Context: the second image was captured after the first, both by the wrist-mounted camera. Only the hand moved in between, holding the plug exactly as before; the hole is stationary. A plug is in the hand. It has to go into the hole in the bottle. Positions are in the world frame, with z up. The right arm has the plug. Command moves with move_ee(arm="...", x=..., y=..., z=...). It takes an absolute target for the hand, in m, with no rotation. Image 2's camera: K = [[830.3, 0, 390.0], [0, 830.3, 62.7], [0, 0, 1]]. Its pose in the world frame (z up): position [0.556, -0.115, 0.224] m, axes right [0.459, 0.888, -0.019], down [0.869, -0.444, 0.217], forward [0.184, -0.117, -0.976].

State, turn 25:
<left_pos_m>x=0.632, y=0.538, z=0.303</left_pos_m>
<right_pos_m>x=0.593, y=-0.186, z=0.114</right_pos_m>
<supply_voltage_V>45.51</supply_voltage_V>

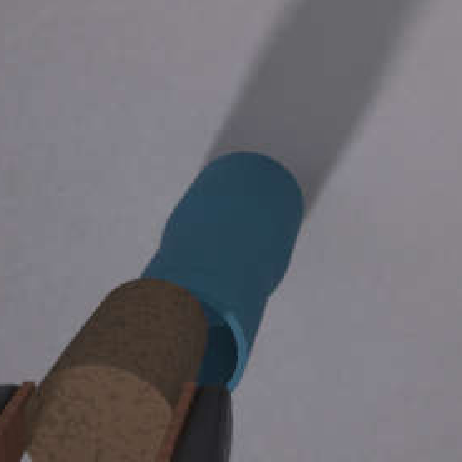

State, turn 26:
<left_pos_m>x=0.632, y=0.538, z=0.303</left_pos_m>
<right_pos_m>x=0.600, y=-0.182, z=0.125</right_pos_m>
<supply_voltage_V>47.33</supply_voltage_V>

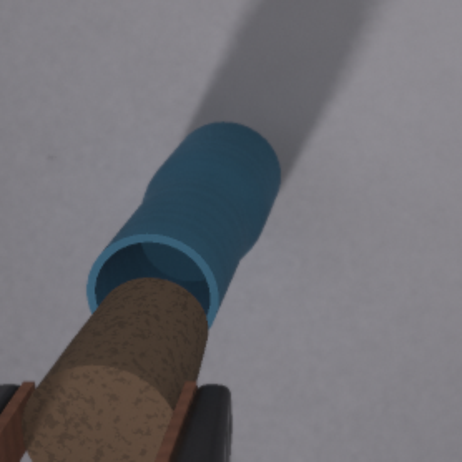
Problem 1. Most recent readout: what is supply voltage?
47.33 V
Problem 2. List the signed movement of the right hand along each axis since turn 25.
x=0.007, y=0.004, z=0.011
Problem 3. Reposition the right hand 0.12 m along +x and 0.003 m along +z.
move_ee(arm="right", x=0.720, y=-0.182, z=0.128)
